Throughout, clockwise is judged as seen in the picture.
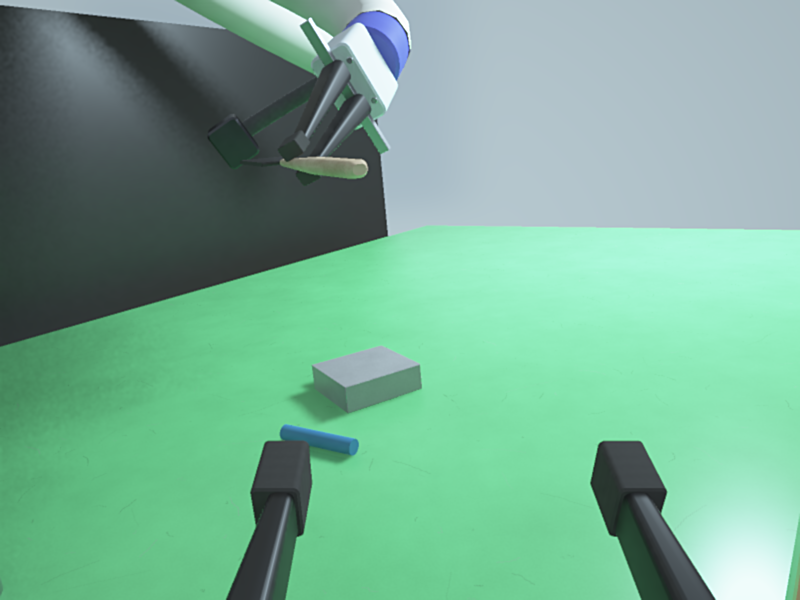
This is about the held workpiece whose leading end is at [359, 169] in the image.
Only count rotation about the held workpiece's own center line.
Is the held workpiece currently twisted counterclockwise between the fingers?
No
